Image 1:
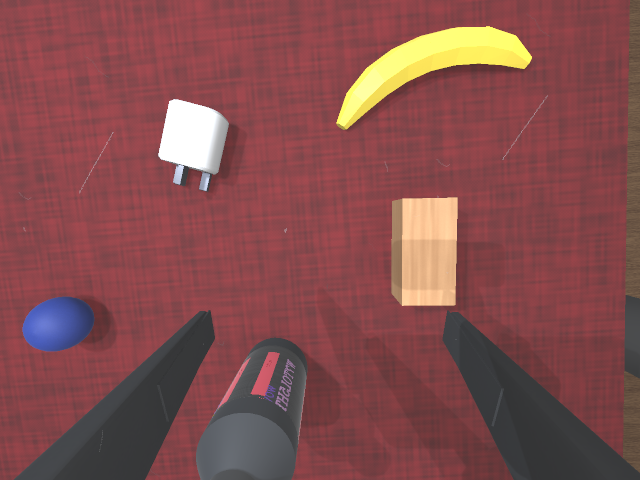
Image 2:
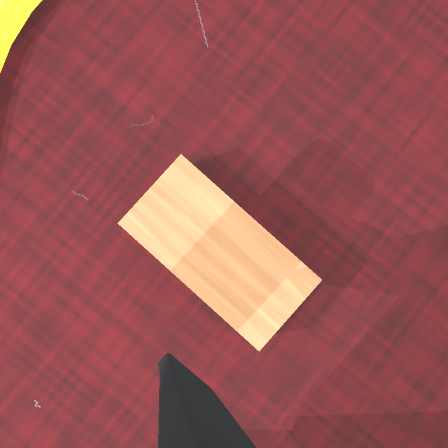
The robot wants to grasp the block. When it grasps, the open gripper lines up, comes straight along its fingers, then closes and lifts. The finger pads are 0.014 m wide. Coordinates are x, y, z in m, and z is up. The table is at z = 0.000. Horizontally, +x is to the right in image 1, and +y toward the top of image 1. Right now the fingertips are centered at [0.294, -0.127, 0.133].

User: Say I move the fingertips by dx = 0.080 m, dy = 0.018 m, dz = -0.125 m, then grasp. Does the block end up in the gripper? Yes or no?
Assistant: Yes

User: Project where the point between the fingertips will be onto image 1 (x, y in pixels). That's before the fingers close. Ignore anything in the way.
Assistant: [424, 245]

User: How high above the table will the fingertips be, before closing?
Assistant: 0.008 m
